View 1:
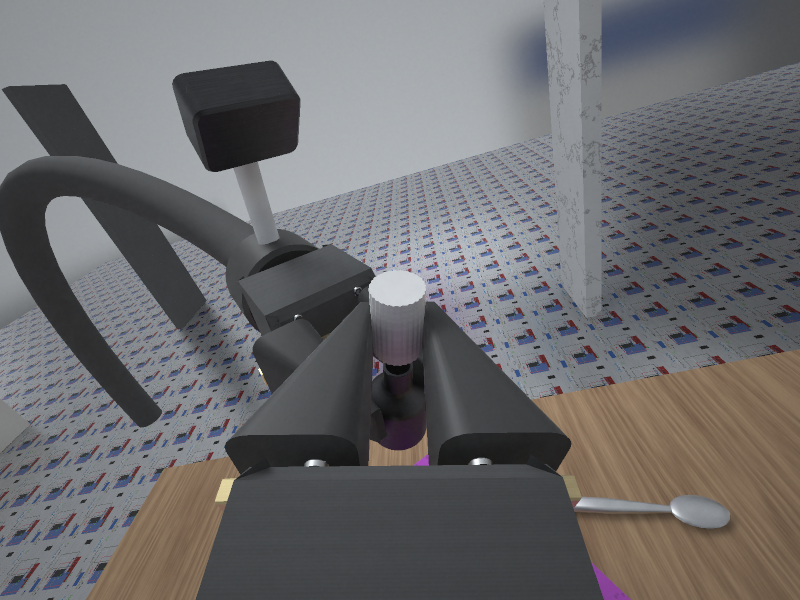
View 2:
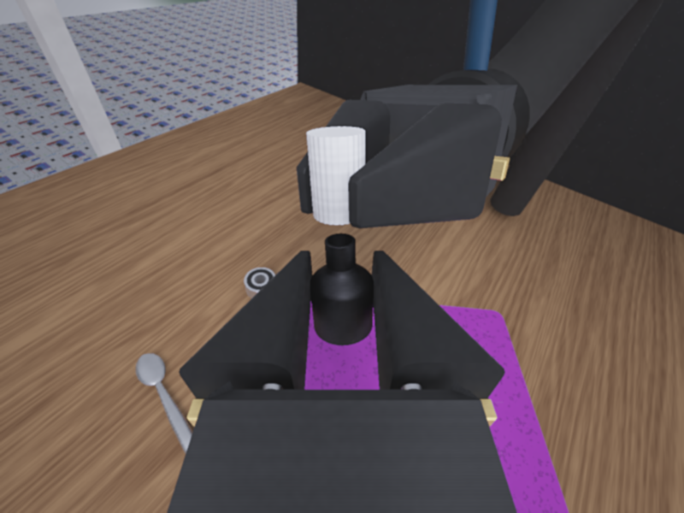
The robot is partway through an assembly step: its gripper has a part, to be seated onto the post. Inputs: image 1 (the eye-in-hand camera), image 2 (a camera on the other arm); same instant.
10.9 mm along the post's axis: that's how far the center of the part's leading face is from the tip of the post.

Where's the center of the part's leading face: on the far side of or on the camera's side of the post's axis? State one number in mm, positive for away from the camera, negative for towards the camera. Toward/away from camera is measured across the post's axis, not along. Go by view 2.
0.0

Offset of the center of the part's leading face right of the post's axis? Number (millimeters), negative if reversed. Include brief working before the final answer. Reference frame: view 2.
Leading end at [339, 213], post at [340, 239]
Gap along the axis ≈ 10.9 mm
Pushed straight on, it lands at [340, 239]
Its miss has a component of 0.0 px right
Scale that way ≈ 2.59 px/mm
Offset = 0.0 / 2.59 = 0.0 mm
So: 0.0
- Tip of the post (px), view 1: [397, 364]
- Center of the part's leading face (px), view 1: [397, 346]
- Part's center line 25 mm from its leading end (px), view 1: [397, 295]
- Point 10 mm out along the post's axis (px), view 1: [397, 347]
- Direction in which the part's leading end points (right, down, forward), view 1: [0.00, 0.76, 0.66]
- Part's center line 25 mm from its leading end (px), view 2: [336, 143]
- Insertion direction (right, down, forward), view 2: [0.03, 0.86, 0.52]
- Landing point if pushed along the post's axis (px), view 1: [397, 364]

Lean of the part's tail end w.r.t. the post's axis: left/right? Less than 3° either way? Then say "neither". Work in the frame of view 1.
neither
